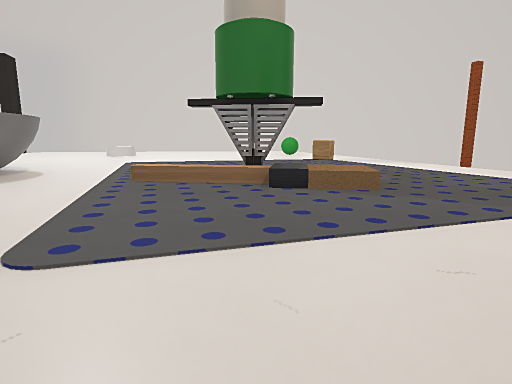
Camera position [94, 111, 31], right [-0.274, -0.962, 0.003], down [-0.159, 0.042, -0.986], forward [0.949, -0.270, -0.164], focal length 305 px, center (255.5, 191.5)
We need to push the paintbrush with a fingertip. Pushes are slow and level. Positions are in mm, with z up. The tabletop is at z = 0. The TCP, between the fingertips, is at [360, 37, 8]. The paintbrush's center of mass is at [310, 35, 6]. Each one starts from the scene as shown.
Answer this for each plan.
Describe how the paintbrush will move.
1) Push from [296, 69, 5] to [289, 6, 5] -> It slides, and turns counterclockwise by about 15° (seen from above).
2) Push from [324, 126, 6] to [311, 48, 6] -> It slides, and turns clockwise by about 10° (seen from above).
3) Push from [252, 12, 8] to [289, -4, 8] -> It slides, and turns counterclockwise by about 15° (seen from above).
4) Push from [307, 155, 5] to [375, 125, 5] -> It slides, and turns clockwise by about 15° (seen from above).
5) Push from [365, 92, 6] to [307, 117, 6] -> It slides, and turns counterclockwise by about 25° (seen from above).
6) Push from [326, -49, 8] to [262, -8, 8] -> It slides, and turns clockwise by about 30° (seen from above).
